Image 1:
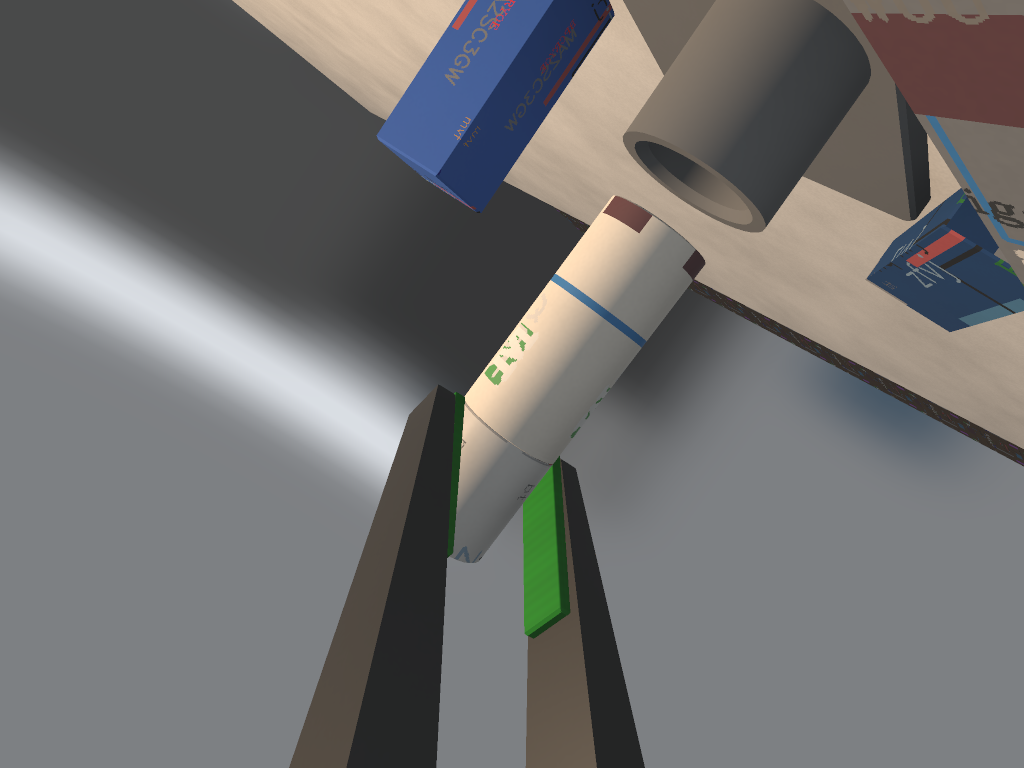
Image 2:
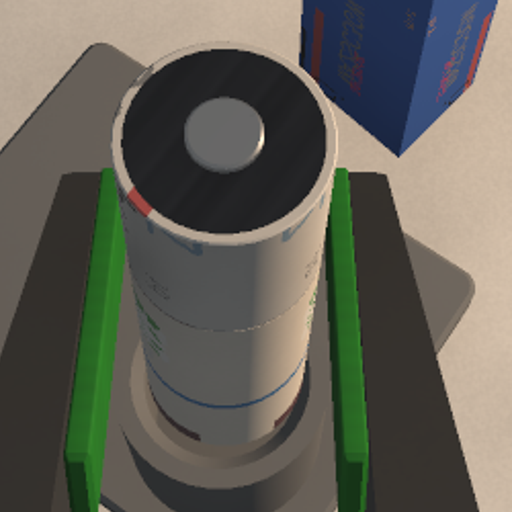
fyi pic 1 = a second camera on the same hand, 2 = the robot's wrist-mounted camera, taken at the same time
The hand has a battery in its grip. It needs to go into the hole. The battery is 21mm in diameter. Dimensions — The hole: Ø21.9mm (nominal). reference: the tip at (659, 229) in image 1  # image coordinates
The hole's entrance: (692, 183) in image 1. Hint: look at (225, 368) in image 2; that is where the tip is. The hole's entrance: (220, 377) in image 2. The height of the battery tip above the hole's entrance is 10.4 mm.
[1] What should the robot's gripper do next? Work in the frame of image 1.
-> Tilt the battery's tail end 2.0° to the right, pivoting on its tip. Move the battery 2 mm away from the viewer. Then guide it straight in.
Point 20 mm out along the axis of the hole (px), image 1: (629, 274)
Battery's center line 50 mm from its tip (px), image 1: (497, 445)
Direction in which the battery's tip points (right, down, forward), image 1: [0.59, -0.80, -0.11]
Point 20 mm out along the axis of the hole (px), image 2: (216, 337)
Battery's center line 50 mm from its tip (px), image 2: (224, 223)
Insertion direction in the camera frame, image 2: [0.00, 0.44, 0.90]
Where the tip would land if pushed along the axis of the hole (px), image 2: (227, 388)
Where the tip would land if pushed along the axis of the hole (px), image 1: (693, 181)
